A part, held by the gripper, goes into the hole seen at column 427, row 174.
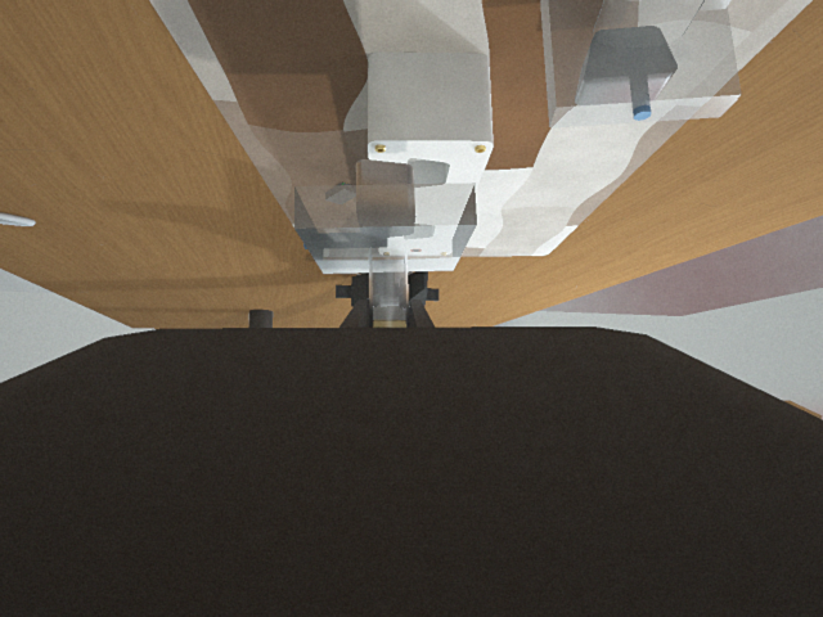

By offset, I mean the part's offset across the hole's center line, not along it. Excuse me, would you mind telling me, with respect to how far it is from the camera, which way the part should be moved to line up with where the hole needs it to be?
Farther from the camera
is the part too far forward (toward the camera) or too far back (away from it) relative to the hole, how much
too far forward, 56.0 mm
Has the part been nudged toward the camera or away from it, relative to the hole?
Toward it
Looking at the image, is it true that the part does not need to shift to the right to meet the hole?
No
